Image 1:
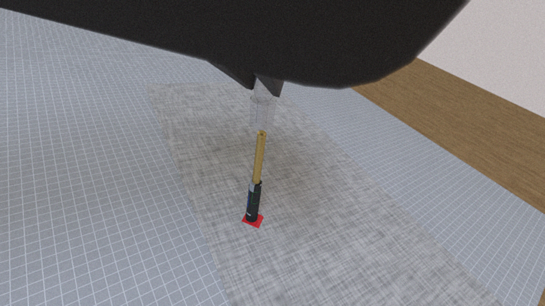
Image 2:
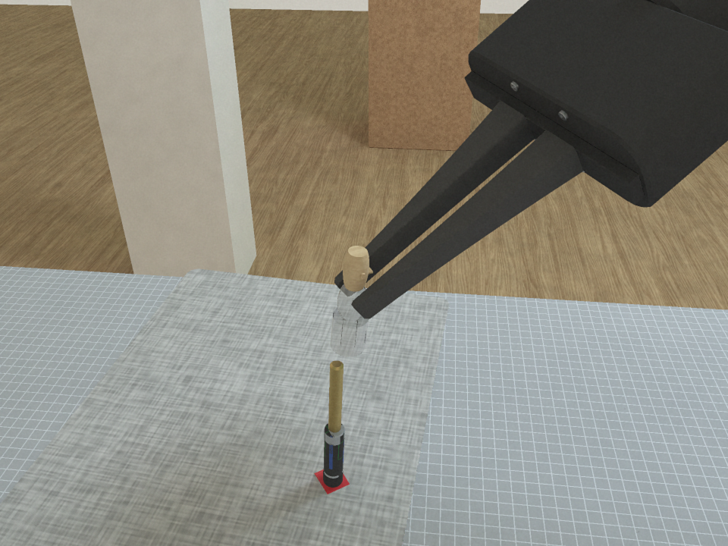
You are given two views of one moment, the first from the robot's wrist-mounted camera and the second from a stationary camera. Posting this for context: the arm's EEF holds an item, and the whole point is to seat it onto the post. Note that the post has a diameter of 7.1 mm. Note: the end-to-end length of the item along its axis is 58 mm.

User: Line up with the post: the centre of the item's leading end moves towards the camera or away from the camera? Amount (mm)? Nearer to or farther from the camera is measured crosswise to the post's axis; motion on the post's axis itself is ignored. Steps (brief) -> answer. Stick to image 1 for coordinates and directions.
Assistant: Image 1: leading end at (260, 123), post at (262, 131)
Image 2: leading end at (347, 345), post at (336, 363)
Let g be the gap along the axis, d the offset away from image 1's camera, and s the offset to the right in image 1
s ≈ -1.7 mm
In image 1 it looks 6.1 mm out along the axis: 0.85 g + 0.53 d = 6.1
In image 2 it looks 9.6 mm out along the axis: 0.69 g - 0.51 d + 0.51 s = 9.6
Solving: g = 10.8 mm, d = -5.9 mm
=> 5.9 mm away
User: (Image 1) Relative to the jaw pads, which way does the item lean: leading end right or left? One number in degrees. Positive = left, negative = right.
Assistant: 0
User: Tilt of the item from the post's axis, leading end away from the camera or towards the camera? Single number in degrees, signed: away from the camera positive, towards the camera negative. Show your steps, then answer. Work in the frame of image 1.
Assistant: If it were straight, the item would be seen about 60° from end-on
It's seen about 57° from end-on
Its rear end leans 60 - 57 = 3° towards the camera, so its leading end points away from the camera
=> +3
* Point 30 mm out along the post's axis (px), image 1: (266, 95)
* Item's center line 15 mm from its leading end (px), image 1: (262, 104)
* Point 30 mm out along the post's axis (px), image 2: (338, 320)
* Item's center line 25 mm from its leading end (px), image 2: (351, 307)
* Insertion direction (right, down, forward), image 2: [-0.05, 0.78, 0.63]
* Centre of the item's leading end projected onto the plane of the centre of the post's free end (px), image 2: (347, 360)
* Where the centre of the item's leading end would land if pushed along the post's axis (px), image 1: (259, 135)
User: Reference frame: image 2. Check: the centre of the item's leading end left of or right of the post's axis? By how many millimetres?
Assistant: 5.2 mm right
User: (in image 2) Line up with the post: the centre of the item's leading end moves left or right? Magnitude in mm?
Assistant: 5.2 mm left
